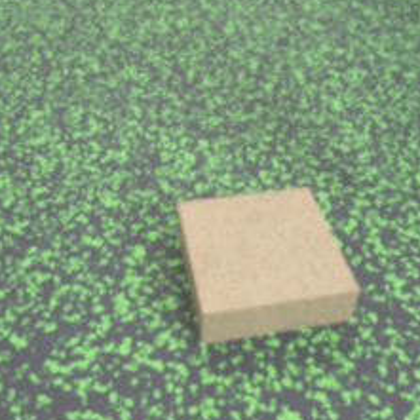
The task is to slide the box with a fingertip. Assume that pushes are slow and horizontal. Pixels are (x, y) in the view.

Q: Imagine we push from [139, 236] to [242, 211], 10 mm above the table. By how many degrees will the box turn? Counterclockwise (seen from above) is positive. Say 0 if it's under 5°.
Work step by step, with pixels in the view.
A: In the view, it goes mostly right.
The center of mass is at [259, 258].
The push's line passes above the center of mass.
Pushing right, above the center of mass, turns it clockwise.
Answer: -44
